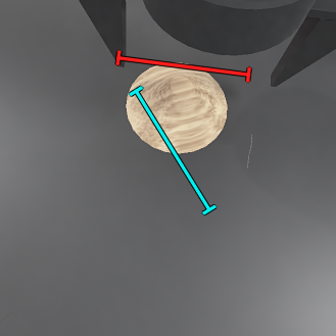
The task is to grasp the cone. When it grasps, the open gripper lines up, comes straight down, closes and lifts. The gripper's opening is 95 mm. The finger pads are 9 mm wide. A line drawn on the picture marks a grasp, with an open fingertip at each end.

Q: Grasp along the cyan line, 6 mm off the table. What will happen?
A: A finger hits the cone on the way in.
